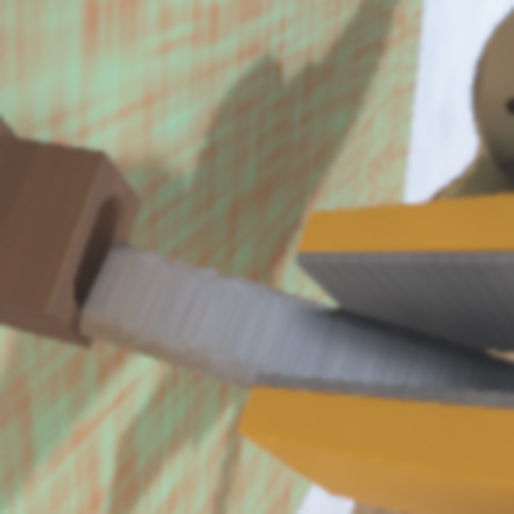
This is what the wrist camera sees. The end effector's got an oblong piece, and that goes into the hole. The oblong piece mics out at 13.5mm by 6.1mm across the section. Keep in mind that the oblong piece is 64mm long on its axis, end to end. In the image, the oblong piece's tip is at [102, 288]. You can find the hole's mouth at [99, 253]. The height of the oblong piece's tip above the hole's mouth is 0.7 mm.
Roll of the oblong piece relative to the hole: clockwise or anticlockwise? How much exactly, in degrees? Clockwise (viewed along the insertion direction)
6° clockwise

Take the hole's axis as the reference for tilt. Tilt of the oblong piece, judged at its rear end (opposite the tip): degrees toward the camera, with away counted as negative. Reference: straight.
-5°

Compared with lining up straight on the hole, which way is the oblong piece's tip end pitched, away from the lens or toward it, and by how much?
Toward the lens, 5°

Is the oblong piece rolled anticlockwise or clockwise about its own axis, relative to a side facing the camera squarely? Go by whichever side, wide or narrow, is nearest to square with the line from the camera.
Clockwise

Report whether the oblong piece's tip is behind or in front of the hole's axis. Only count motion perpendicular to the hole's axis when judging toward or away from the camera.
Behind

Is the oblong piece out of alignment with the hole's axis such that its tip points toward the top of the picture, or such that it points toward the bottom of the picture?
Up

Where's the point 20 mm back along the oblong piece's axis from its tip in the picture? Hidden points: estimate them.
[247, 334]

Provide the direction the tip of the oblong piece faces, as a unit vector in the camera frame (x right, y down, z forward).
[-0.93, -0.28, 0.25]

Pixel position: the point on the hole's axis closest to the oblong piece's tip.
[104, 254]

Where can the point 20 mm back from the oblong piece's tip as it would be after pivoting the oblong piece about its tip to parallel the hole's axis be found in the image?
[246, 320]

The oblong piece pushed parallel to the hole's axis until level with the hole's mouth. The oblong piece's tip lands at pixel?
[98, 287]
